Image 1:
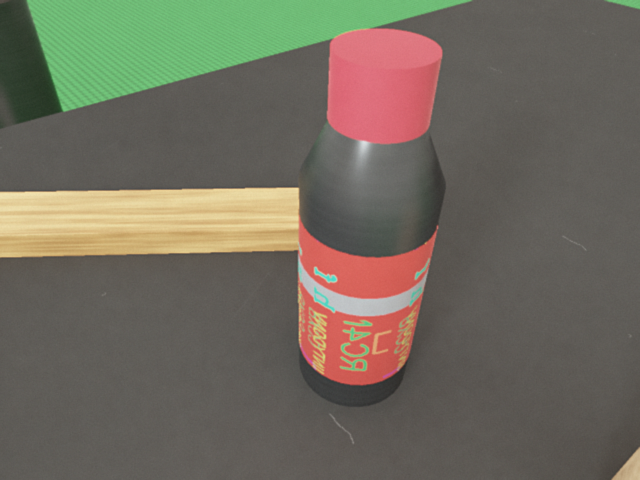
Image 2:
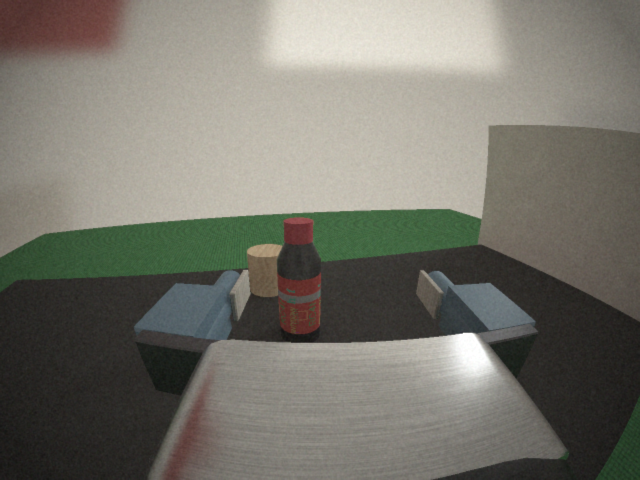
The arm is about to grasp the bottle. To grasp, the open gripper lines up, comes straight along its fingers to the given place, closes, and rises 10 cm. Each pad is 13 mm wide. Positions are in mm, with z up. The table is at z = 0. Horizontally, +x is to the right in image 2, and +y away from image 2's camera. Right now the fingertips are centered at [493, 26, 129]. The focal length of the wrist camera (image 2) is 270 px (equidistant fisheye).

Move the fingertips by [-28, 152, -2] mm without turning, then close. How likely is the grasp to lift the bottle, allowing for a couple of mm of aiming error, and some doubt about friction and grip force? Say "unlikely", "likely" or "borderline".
likely

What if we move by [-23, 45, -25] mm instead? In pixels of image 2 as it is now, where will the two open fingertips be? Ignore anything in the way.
[235, 284] and [357, 286]

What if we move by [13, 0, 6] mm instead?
[274, 270] and [442, 269]

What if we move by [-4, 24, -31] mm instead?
[257, 310] and [392, 310]

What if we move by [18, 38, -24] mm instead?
[293, 291] and [418, 289]
